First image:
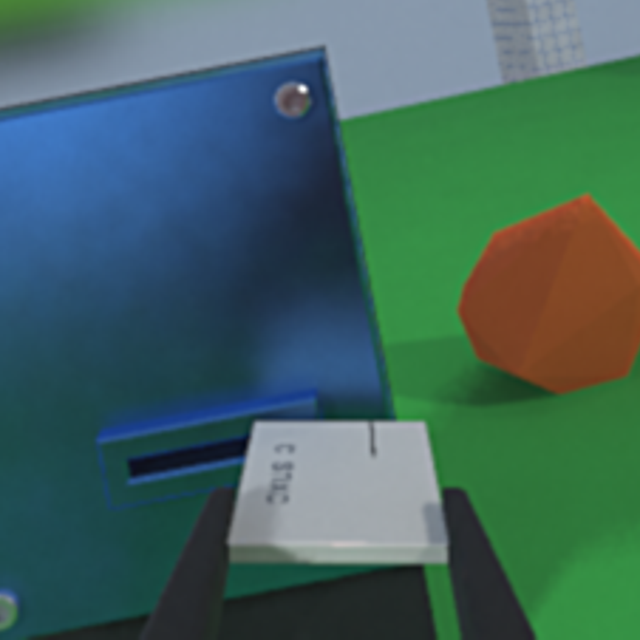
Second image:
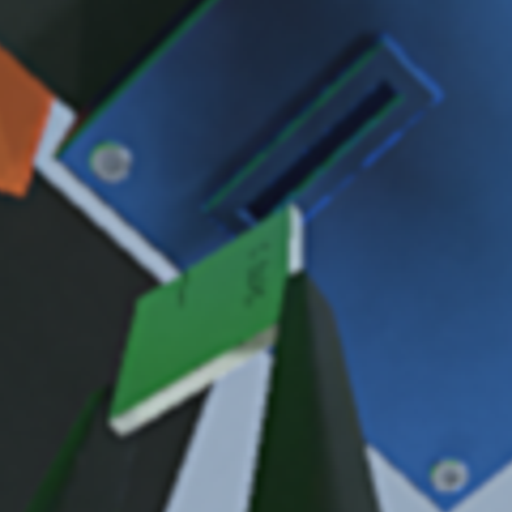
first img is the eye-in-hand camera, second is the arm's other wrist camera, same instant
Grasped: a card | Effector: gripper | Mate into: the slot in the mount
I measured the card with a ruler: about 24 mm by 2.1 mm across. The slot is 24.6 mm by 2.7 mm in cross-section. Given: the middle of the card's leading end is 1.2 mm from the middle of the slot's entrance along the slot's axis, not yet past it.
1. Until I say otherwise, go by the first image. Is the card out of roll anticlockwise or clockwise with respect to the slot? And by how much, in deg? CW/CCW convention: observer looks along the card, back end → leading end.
10.8° clockwise
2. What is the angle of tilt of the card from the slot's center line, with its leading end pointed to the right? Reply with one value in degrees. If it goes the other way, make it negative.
0.6
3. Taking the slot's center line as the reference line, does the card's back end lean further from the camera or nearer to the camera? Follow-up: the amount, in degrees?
1.5° nearer
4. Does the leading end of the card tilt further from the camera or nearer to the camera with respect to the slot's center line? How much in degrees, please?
1.5° further
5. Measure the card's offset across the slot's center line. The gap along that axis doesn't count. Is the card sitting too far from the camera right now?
No
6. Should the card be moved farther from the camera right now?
Yes
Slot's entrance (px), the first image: (212, 454)
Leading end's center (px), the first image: (339, 428)
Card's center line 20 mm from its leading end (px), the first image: (338, 499)
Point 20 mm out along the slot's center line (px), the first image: (191, 533)
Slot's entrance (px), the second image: (319, 155)
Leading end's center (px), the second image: (219, 258)
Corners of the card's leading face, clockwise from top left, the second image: (139, 298), (292, 203), (301, 216), (149, 311)
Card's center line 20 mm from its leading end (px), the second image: (209, 327)
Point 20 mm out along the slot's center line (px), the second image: (316, 212)
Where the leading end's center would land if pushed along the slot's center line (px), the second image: (220, 254)
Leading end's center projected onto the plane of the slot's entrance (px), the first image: (339, 425)
